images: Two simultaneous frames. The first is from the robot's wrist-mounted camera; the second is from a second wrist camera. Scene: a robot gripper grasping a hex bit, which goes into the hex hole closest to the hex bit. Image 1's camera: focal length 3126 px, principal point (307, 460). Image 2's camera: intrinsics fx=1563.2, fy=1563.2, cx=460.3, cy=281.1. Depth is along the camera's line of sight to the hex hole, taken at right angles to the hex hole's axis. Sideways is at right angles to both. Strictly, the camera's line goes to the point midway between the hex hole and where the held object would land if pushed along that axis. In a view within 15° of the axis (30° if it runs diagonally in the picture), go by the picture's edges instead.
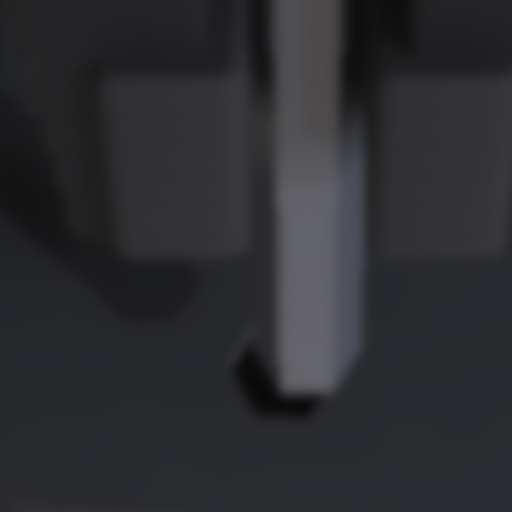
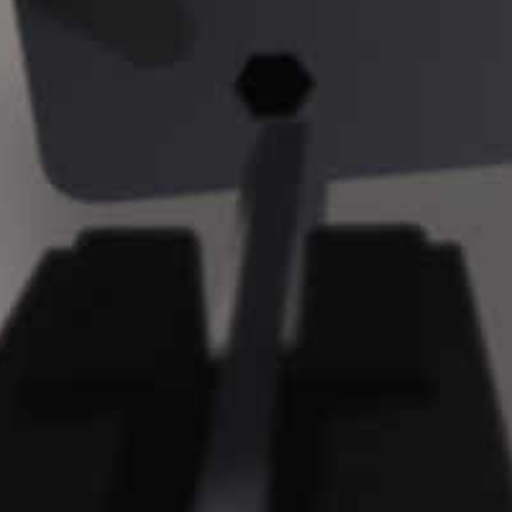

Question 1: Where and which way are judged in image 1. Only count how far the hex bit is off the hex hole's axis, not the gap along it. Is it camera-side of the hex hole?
Yes.
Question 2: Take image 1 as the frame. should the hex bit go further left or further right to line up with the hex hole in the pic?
further left
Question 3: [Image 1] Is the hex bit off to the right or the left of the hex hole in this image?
The right
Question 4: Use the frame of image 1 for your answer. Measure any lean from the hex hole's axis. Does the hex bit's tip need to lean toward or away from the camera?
It needs to lean away from the camera.
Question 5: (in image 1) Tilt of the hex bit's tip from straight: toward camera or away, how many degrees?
Toward, 5°
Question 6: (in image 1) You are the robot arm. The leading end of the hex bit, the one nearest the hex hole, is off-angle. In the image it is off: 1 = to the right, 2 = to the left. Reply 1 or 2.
1
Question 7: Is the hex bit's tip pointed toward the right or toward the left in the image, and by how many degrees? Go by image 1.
Toward the right, 13°
